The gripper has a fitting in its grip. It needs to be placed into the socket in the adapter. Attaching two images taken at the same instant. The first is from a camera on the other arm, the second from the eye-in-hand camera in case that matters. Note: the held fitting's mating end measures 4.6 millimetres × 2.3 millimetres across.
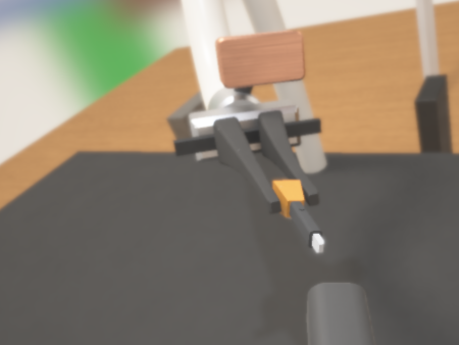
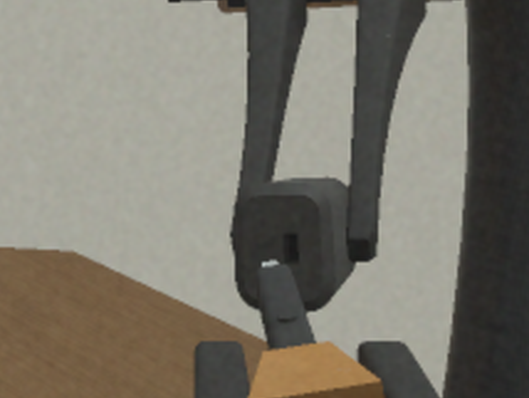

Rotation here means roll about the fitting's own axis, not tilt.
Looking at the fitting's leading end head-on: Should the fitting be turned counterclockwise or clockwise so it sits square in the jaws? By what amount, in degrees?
Counterclockwise, 9°

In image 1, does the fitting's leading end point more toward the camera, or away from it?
Toward
